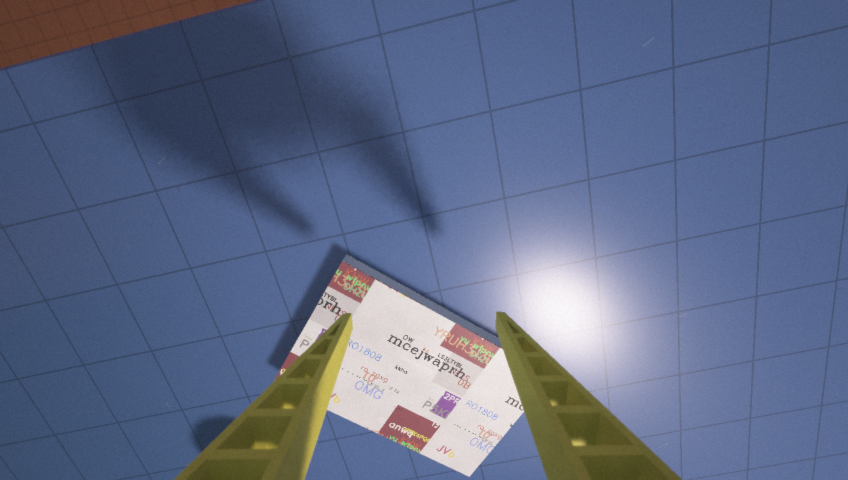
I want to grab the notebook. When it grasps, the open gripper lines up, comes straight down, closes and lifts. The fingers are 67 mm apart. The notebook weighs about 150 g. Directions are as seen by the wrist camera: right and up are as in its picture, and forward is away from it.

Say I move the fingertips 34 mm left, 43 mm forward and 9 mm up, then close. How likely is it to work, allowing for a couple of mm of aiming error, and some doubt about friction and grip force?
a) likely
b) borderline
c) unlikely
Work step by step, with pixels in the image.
Open fingertips: [309, 289] and [422, 287]
Their height above the table: 8 mm
Way in: clear.
The fingers overlap it by 5 mm from their tips.
They meet a corner or a slope.
That's too steep for friction to hold.
Answer: c
